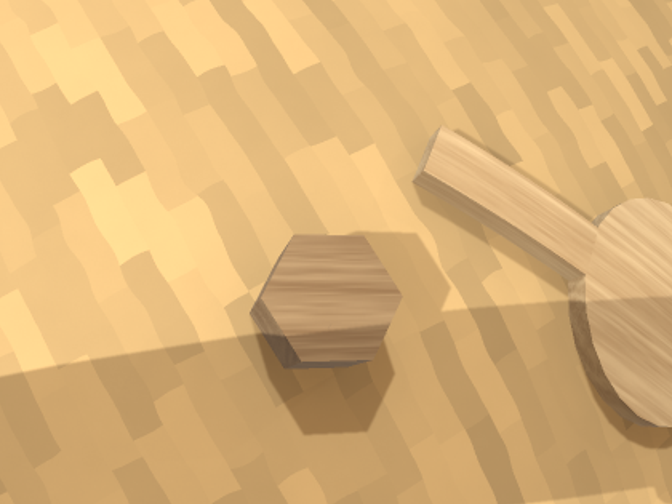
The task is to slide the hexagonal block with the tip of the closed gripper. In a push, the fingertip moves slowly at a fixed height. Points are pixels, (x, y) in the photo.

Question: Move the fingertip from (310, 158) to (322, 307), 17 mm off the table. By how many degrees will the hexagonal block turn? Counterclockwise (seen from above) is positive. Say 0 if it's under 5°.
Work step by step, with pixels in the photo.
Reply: In the photo, it goes mostly down.
The center of mass is at (323, 304).
The push's line passes through the center of mass.
Pushing down, through the center of mass, slides it with almost no turn.
Answer: 0
